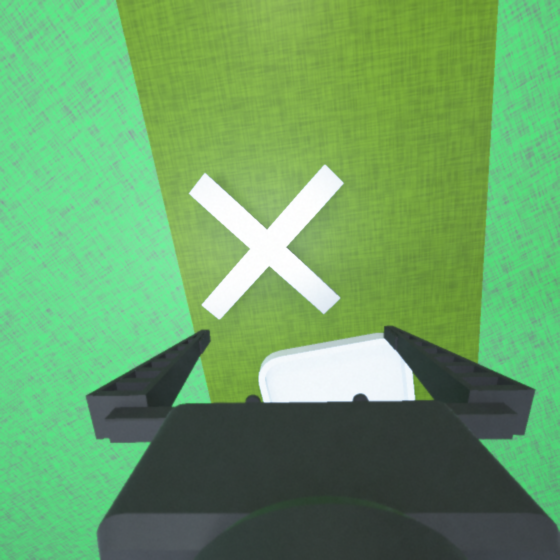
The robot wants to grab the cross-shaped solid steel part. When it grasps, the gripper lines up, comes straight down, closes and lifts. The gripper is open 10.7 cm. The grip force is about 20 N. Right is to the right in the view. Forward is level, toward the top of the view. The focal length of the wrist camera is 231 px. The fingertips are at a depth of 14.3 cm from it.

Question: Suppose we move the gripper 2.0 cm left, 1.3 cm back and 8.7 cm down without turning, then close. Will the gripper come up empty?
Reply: Yes

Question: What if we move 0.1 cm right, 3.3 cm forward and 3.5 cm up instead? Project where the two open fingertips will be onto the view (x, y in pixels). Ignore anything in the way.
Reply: [183, 302] and [428, 296]

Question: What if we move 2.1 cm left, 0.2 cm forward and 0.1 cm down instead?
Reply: [176, 330] and [348, 327]
